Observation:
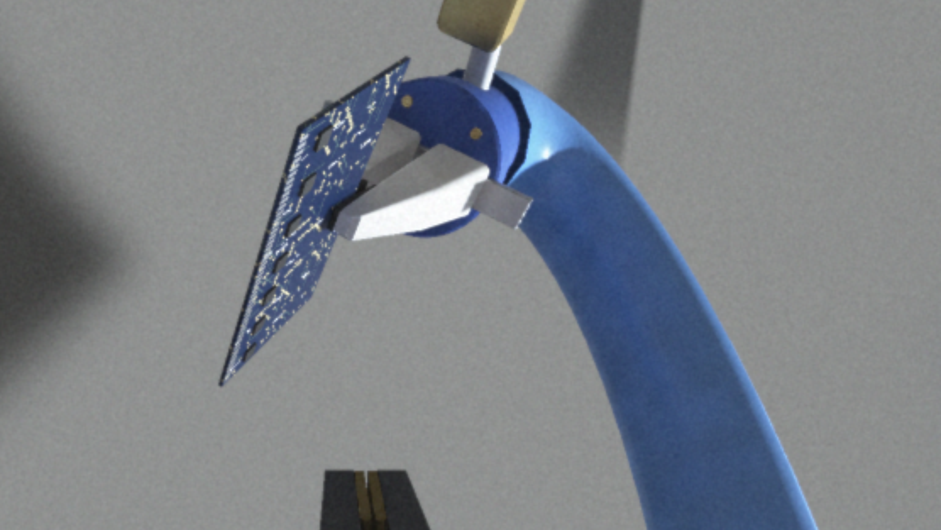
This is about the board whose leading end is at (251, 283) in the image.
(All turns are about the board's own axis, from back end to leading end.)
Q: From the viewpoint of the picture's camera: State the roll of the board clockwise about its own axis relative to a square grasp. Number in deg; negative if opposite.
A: 4.8

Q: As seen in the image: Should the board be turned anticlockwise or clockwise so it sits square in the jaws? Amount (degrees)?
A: 4.8 degrees anticlockwise

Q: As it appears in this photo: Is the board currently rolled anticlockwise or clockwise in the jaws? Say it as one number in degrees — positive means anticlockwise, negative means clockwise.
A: -4.8
